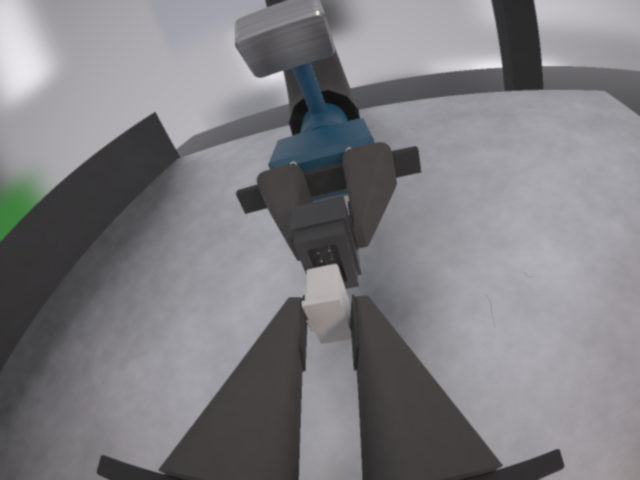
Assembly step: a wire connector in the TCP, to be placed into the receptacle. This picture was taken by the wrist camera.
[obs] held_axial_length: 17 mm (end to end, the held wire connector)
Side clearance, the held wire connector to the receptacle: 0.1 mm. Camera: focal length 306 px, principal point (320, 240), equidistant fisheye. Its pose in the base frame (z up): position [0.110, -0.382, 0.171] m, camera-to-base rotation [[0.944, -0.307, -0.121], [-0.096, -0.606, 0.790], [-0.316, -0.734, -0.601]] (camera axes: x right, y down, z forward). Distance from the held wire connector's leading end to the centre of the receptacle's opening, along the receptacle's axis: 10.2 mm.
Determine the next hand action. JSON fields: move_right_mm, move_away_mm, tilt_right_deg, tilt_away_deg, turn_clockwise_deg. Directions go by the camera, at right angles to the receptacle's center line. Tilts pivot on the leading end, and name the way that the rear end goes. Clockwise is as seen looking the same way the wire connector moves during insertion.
{"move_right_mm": 0.0, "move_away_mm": 0.0, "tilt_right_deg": 0, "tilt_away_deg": 0, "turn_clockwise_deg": 0}

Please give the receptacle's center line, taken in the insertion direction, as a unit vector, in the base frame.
[0.10, 0.99, -0.04]

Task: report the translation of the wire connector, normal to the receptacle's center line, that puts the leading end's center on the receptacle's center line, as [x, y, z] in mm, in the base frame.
[0.0, 0.0, 0.0]

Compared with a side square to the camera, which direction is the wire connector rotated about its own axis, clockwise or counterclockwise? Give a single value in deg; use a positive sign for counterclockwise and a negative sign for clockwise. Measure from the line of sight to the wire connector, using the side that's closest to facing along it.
14

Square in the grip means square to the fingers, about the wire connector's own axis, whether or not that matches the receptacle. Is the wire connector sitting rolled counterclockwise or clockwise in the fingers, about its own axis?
Counterclockwise

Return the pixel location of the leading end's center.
(328, 286)

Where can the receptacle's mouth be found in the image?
(328, 266)

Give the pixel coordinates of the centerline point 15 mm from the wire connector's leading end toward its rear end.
(329, 319)

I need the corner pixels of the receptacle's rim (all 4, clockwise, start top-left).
(306, 250), (336, 243), (348, 281), (321, 287)

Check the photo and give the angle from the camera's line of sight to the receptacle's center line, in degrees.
42°

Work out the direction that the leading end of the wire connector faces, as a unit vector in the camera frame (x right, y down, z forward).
[0.01, -0.60, 0.80]

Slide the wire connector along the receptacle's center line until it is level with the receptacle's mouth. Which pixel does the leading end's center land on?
(328, 266)

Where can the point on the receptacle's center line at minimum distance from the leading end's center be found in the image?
(328, 286)

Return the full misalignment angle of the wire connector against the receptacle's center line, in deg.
0°
